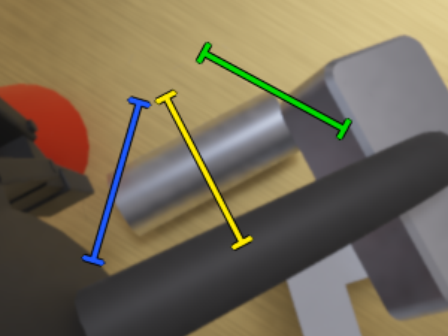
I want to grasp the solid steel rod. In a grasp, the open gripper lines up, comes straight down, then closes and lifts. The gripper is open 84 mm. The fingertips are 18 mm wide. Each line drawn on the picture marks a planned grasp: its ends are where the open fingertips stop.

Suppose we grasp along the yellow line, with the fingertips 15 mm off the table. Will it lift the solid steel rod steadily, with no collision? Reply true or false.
true
